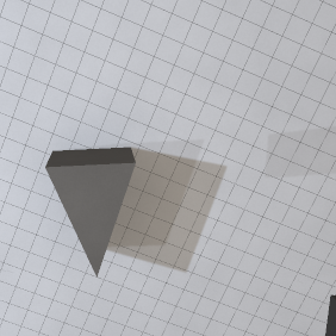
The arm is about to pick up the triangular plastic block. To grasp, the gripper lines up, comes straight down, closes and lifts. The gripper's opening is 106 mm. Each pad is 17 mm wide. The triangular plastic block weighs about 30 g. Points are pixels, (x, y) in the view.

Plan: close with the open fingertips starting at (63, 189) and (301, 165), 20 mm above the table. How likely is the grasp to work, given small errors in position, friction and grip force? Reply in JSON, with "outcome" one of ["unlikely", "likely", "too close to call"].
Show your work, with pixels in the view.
Way in: a finger hits the triangular plastic block at (60, 200).
Answer: {"outcome": "unlikely"}
